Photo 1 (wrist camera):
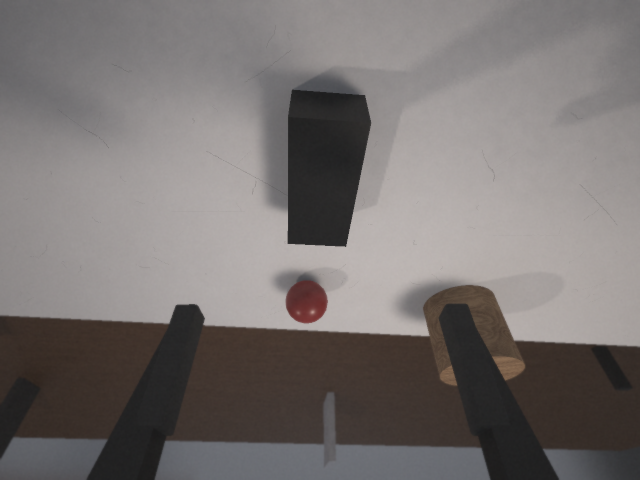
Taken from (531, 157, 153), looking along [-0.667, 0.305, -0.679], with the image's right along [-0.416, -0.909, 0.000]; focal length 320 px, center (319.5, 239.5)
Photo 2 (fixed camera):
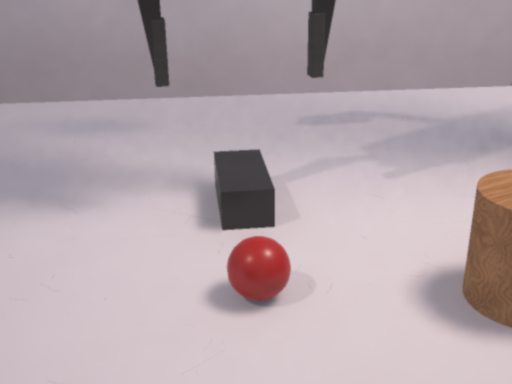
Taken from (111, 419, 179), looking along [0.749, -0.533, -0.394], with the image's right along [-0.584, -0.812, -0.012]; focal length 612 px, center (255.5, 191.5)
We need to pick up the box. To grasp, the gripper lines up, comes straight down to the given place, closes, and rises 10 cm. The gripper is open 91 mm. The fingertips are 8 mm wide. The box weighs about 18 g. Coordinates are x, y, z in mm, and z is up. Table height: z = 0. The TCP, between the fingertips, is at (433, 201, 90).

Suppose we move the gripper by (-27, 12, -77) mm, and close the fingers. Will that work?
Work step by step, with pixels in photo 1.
Open fingertips: (246, 224) and (395, 224)
Their height above the table: 13 mm
Way in: clear.
The fingers overlap it by 14 mm from their tips.
Width at the pads: 34 mm
Once gripped, the pads press on it head-on.
Weight: about 18 g
Center of mass: (322, 177), 37 mm horizontally from the middle of where it's gripped
The pads can hold that.
Answer: Yes.

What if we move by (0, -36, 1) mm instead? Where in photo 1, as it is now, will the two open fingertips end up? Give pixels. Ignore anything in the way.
(283, 292) and (548, 292)

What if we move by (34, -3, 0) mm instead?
(137, 257) and (434, 256)
